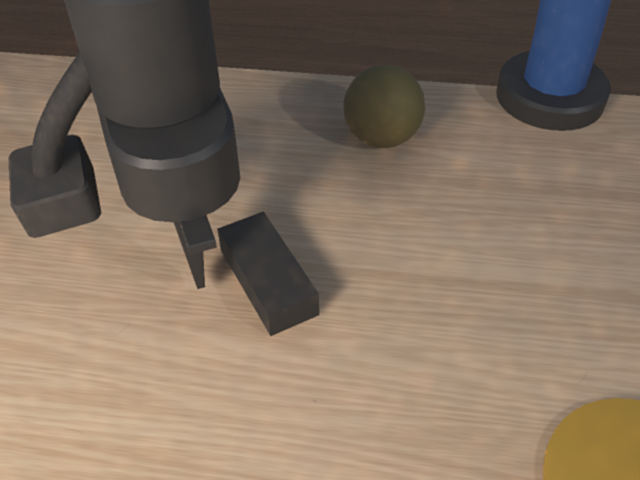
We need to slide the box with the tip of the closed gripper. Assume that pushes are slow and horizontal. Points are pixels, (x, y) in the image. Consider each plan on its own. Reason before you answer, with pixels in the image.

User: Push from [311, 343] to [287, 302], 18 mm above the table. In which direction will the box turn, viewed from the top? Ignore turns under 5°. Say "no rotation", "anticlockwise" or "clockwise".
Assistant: Center of mass: [267, 270]
The line of the push goes through the center of mass.
That leaves almost no lever to turn it.
Answer: no rotation

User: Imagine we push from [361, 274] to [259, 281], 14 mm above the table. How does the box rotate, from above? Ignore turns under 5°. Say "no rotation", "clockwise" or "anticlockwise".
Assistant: Center of mass: [267, 270]
Looking along the push, its line passes 11 mm left of the center of mass.
Pushing on the left turns it clockwise.
Answer: clockwise
